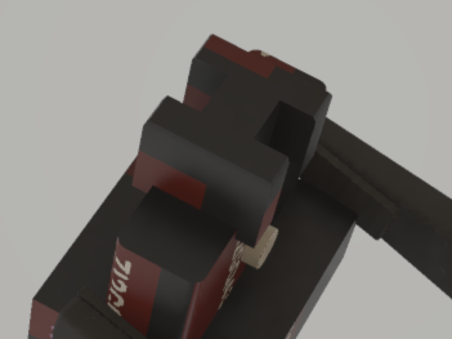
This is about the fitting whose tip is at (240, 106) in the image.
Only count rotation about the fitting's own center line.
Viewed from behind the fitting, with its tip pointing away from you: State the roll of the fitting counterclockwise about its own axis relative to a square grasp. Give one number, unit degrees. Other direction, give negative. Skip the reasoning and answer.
-9.1

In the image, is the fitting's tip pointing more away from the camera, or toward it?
Toward
